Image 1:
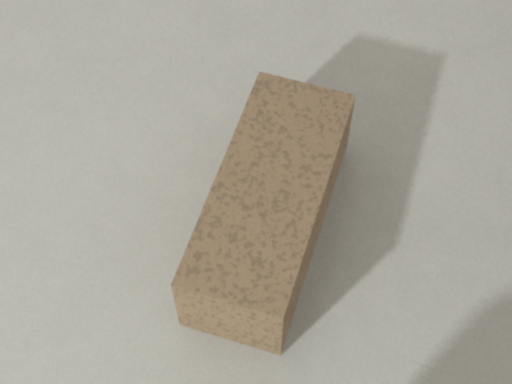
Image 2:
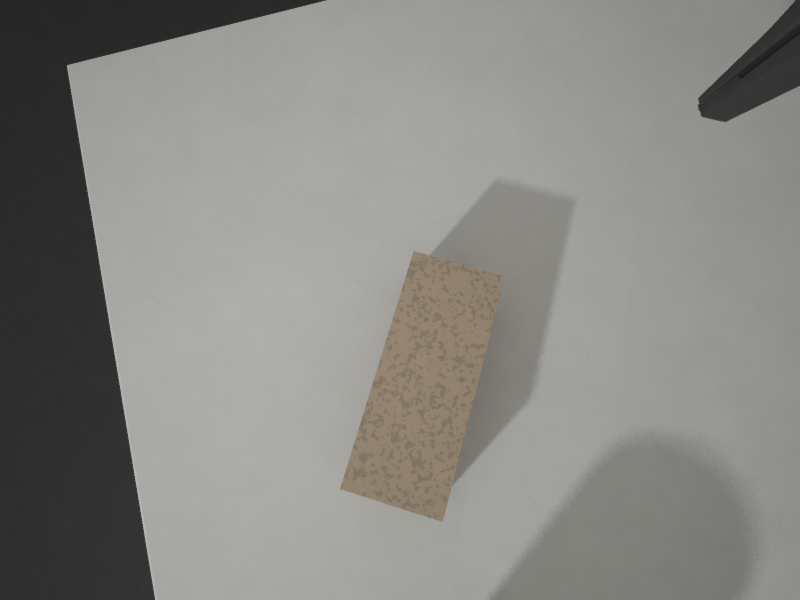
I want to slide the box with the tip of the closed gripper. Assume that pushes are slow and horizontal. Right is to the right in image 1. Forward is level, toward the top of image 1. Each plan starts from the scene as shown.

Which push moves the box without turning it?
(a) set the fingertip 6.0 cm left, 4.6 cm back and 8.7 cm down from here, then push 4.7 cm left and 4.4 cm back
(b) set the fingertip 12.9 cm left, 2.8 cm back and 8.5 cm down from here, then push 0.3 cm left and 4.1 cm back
(b)

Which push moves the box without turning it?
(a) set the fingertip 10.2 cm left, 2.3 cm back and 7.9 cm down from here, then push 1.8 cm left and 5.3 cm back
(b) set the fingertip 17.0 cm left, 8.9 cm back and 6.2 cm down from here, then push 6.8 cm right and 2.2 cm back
(a)

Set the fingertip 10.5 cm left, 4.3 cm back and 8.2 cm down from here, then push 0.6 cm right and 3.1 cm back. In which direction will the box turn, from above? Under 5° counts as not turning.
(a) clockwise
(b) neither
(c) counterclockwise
a

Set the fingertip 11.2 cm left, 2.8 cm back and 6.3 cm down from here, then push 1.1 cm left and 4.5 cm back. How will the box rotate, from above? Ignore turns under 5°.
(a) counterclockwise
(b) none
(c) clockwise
b

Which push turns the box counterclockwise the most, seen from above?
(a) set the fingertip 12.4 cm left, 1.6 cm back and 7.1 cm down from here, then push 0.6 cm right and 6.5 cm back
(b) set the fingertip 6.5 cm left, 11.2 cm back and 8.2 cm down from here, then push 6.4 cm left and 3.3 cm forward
(b)
